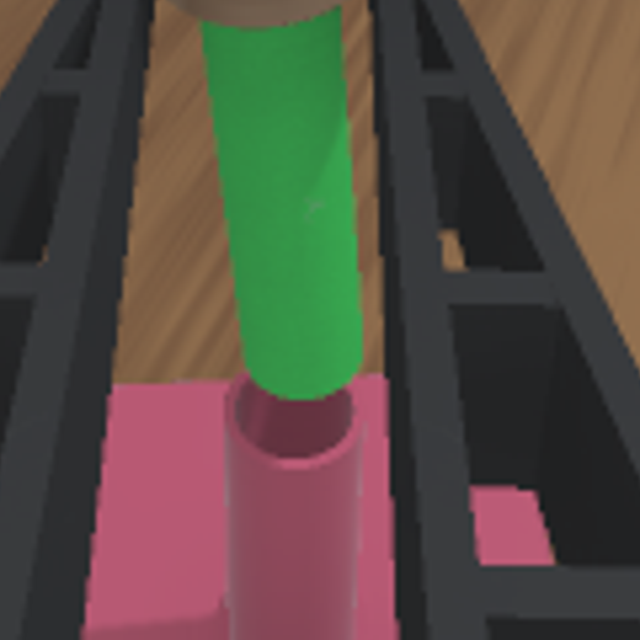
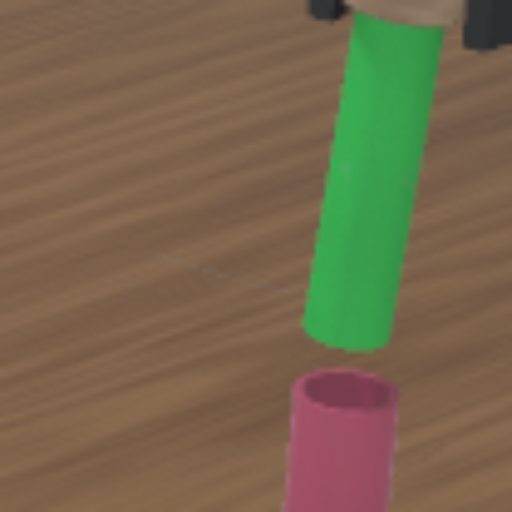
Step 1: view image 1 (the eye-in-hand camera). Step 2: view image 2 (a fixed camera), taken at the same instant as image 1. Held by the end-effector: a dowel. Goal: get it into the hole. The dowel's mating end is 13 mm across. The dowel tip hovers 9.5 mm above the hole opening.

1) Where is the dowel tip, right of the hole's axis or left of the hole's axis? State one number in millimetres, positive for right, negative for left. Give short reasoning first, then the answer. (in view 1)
Tip at (303, 350), hole at (294, 409)
Gap along the axis ≈ 9.5 mm
Pushed straight in, it lands at (302, 409)
Its miss has a component of 8.7 px right
Scale that way ≈ 9.02 px/mm
Offset = 8.7 / 9.02 = 1.0 mm
Final answer: +1.0
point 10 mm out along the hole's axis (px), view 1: (294, 347)
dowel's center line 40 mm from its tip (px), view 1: (274, 61)
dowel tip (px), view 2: (346, 330)
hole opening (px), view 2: (346, 391)
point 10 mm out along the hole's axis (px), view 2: (352, 328)
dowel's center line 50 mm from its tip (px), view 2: (402, 11)
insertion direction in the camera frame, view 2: [-0.07, 0.92, 0.38]
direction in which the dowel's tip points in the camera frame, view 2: [-0.14, 0.91, 0.39]
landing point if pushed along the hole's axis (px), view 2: (340, 389)

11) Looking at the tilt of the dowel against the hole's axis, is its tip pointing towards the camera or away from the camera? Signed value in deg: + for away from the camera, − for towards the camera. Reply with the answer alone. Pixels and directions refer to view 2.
+1
